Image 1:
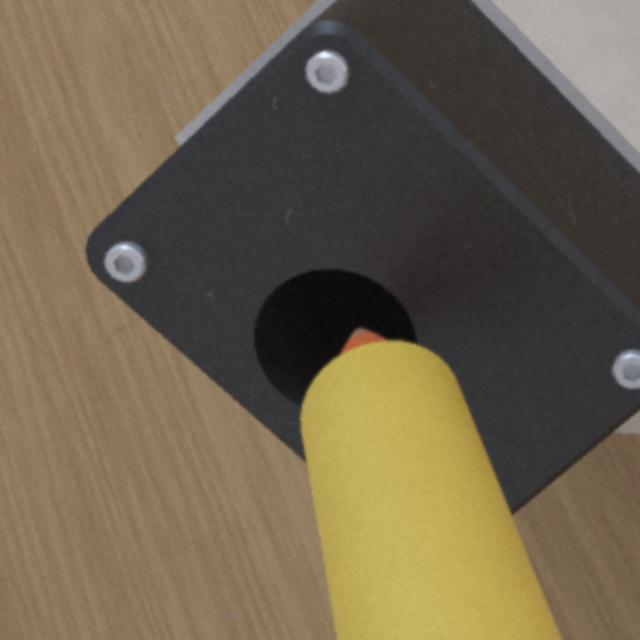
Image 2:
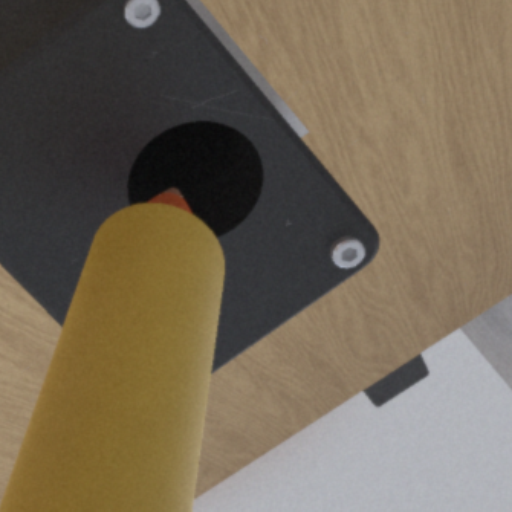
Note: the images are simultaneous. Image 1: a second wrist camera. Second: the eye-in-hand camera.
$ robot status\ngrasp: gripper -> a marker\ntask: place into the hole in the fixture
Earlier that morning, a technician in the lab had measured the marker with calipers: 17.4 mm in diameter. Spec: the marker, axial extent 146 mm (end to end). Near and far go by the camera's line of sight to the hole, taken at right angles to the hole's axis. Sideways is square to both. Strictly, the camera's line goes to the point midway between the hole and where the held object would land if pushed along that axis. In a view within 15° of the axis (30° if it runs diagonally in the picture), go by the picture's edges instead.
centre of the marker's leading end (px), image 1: (360,335)
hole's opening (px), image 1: (335,343)
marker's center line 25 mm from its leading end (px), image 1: (387,429)
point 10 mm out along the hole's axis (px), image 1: (314,381)
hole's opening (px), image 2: (195,183)
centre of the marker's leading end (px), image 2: (173,193)
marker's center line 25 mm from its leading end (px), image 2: (153,275)
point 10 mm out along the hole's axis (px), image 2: (214,214)
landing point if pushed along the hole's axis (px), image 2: (172,191)
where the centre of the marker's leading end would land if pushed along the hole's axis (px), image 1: (361,333)
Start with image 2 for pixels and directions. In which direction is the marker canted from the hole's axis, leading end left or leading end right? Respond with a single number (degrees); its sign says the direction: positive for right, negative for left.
+17
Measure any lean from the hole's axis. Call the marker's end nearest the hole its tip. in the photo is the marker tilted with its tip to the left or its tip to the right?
right
